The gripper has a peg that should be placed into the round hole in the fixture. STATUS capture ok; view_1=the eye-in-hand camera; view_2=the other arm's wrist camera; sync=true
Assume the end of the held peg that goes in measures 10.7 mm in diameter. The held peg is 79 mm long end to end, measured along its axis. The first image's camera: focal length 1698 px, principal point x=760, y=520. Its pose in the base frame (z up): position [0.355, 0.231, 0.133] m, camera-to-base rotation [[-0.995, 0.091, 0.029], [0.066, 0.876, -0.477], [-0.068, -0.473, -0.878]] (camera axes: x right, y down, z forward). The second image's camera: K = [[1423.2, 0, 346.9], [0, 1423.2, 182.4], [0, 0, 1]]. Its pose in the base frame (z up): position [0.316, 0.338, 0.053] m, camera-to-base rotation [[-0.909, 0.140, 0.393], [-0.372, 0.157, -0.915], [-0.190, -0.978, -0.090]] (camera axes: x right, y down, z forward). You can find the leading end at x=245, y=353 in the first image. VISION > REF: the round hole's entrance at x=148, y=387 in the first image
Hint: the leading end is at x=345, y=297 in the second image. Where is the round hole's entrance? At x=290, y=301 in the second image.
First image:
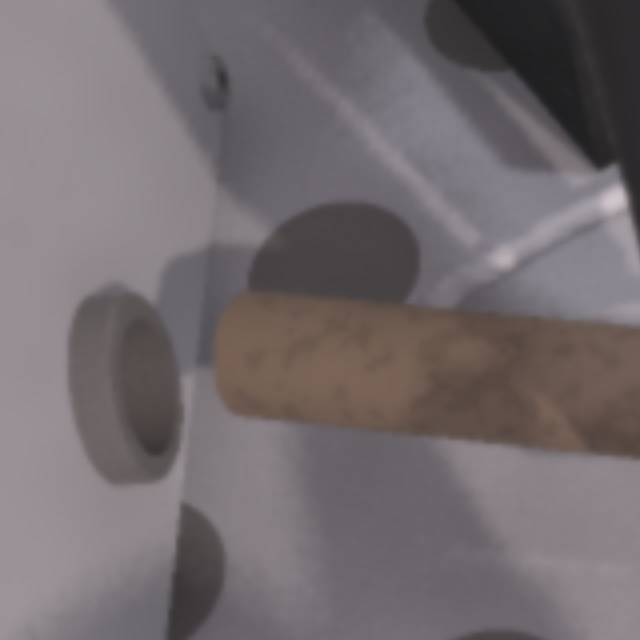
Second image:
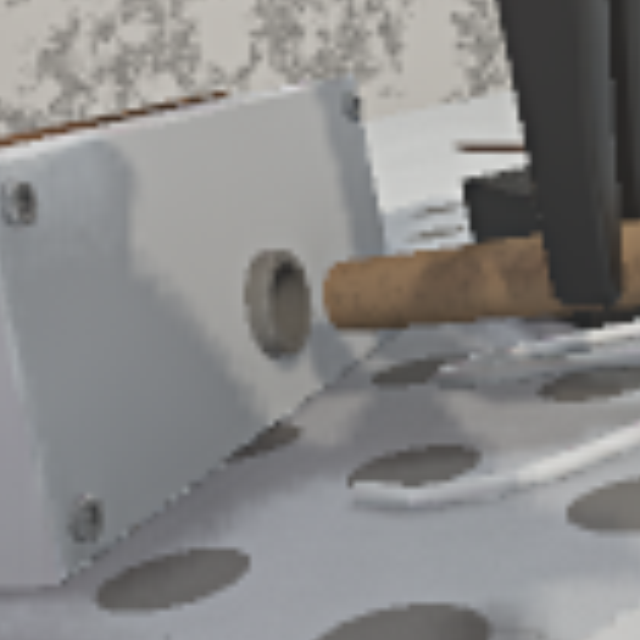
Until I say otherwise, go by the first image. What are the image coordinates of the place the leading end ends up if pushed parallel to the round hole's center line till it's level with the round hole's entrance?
x=156, y=361
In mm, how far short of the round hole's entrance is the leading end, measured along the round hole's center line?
7.6 mm
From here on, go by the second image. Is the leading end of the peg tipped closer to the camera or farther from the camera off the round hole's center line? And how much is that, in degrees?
farther, 15 degrees
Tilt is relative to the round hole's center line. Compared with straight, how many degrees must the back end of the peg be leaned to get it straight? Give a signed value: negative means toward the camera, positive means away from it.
+15°
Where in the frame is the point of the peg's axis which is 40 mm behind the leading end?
x=583, y=270
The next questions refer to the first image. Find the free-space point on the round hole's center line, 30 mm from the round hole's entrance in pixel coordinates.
x=507, y=353
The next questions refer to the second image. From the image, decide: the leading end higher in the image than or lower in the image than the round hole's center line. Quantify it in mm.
lower, 0.3 mm
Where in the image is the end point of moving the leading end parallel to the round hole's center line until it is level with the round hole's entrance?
x=299, y=302
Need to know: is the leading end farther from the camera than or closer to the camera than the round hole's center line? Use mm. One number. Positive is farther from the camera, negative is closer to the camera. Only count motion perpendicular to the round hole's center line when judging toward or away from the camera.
+3.2
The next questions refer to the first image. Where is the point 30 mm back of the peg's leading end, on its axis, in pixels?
x=587, y=387
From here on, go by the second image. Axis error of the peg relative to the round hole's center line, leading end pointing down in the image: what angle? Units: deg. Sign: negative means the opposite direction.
0
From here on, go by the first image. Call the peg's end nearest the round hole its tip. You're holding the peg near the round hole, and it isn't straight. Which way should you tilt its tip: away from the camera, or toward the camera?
toward
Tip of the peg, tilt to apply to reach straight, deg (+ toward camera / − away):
10°
